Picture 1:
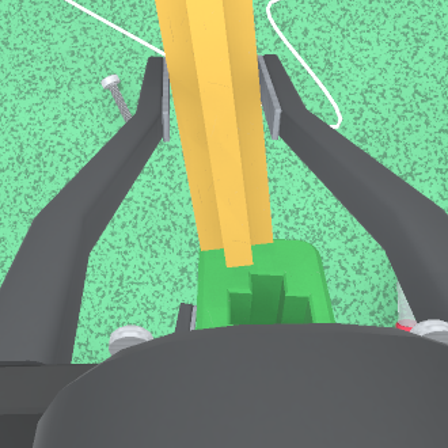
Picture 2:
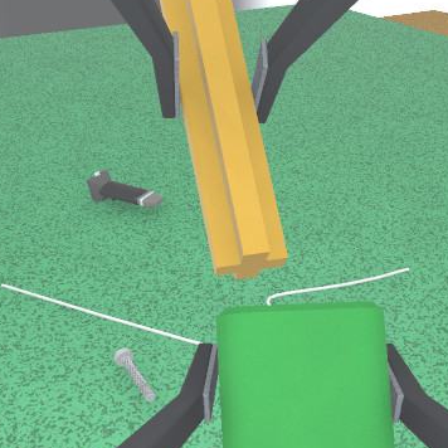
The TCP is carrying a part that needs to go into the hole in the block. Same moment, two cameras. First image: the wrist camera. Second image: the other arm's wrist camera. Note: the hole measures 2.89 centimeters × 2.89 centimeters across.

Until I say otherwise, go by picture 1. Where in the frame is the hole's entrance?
[270, 308]

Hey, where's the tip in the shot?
[235, 237]

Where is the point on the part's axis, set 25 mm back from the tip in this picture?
[228, 183]

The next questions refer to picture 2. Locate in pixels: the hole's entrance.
[297, 317]

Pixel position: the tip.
[251, 266]

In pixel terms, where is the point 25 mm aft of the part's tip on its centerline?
[237, 201]

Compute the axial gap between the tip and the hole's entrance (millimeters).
21.2

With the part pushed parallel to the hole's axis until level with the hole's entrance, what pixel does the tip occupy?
[254, 325]

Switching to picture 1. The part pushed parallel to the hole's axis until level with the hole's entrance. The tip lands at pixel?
[233, 275]

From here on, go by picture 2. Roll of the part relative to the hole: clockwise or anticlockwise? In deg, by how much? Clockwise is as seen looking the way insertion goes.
5° anticlockwise

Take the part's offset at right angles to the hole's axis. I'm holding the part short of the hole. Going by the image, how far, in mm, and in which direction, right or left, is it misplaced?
14.6 mm, left

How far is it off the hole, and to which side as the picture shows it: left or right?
14.6 mm to the left

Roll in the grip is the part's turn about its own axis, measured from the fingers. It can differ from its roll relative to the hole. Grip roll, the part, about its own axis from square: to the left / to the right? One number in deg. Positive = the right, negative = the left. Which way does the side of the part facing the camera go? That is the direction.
0

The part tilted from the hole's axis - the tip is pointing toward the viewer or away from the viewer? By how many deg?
1° toward

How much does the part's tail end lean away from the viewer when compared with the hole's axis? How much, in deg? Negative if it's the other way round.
1

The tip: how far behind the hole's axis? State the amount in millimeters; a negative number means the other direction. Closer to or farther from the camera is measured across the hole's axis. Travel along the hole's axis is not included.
10.9

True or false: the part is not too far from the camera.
False

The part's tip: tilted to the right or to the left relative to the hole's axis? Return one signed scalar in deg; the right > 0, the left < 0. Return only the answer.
8

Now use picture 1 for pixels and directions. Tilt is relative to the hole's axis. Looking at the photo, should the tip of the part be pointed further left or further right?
It should be pointed further left.
